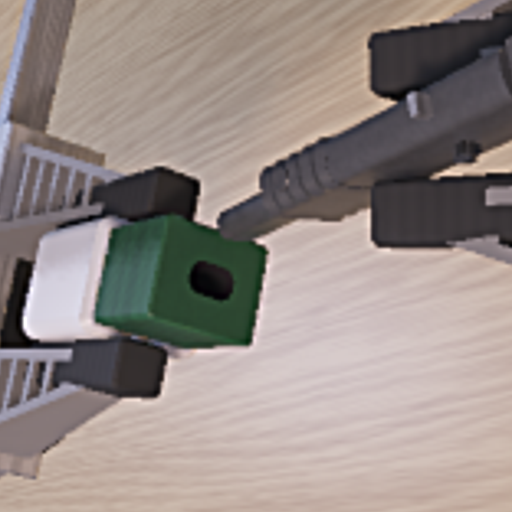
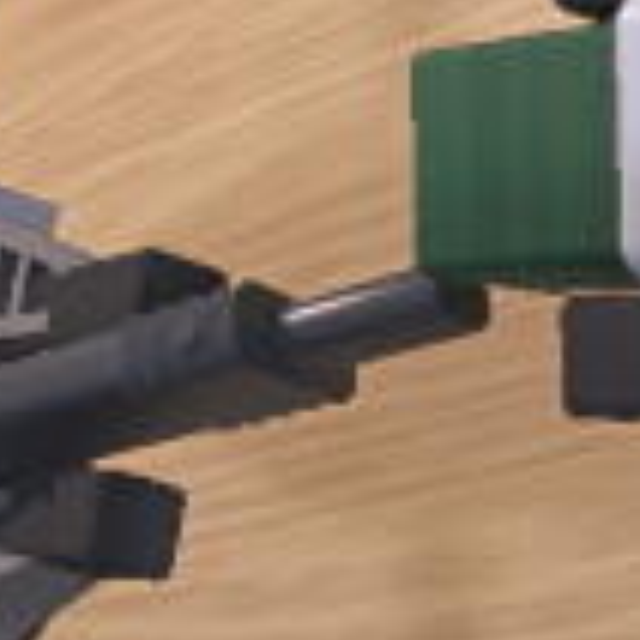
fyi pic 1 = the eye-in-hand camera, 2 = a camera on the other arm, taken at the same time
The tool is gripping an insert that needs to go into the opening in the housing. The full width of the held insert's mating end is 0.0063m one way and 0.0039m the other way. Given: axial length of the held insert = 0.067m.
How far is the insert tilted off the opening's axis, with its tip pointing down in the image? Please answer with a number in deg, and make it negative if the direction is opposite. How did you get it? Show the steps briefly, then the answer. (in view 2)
Tip at (463, 295)
30 mm back along its center line: (124, 391)
If it were straight, that would be at (123, 321)
The difference has a component of 69.9 px down in the image
At about 13.79 px/mm, that's 69.9 / 13.79 = 5.1 mm
Its rear end leans asin(5.1 / 30) = 10° that way, so its tip points up in the image
Final answer: -10

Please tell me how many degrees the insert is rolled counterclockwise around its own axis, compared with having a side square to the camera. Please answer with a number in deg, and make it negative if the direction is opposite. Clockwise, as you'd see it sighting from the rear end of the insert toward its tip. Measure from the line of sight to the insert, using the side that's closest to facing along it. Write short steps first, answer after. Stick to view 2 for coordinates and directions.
Across its tip, its midline runs from (463, 266) to (464, 324)
Square to the camera, that would run from (455, 265) to (472, 325)
So it's rolled about 26° counterclockwise
Final answer: 26

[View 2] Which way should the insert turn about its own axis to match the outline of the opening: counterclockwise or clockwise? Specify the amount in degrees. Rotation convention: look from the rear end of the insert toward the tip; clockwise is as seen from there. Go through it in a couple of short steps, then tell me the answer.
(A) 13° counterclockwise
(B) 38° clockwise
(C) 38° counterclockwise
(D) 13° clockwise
Across its tip, its midline runs from (463, 266) to (464, 324)
Matched to the opening, that would run from (459, 265) to (468, 325)
So it's rolled about 13° counterclockwise
Final answer: D

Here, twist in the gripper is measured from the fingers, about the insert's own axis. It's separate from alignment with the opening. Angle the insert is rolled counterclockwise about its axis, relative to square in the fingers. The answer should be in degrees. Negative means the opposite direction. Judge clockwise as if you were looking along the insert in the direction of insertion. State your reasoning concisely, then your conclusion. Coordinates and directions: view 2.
Across its tip, its midline runs from (463, 266) to (464, 324)
Square in the fingers, that would run from (463, 266) to (464, 324)
So it's rolled about 0°
Final answer: 0

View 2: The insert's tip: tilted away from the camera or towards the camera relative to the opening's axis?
away

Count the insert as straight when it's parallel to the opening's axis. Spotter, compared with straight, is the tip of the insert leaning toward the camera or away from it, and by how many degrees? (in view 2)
Away from the camera, 2°

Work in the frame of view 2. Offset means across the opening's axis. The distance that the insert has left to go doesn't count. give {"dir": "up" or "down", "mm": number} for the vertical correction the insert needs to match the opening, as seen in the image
{"dir": "up", "mm": 7.2}

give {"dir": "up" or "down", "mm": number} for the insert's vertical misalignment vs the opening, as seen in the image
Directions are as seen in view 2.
{"dir": "down", "mm": 7.2}

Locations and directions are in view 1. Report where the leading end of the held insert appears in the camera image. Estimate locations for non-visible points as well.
(236, 226)

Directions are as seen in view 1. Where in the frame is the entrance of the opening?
(211, 281)

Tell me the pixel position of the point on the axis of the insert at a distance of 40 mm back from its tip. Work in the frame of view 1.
(464, 117)

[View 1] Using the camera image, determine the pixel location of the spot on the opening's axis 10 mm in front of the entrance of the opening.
(257, 275)

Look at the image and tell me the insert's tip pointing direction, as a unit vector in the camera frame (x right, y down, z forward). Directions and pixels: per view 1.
[-0.45, 0.23, 0.86]

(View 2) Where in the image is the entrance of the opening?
(485, 177)

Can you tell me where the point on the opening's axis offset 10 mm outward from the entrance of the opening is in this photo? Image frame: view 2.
(359, 192)

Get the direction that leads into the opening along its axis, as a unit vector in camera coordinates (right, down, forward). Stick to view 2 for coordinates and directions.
[0.68, 0.00, -0.73]

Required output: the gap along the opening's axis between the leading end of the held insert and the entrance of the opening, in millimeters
2.3 mm

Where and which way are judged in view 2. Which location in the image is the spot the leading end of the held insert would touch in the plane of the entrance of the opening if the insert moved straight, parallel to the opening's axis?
(493, 293)

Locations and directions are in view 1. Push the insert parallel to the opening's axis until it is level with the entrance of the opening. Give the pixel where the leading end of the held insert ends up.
(226, 228)

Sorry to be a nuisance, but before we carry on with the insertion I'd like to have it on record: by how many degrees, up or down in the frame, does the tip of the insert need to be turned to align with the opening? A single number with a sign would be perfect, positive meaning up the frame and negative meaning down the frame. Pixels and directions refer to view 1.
+9°

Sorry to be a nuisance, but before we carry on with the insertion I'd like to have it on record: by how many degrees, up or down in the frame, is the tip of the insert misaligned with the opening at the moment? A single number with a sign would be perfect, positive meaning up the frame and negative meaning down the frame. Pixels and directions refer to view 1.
-9°
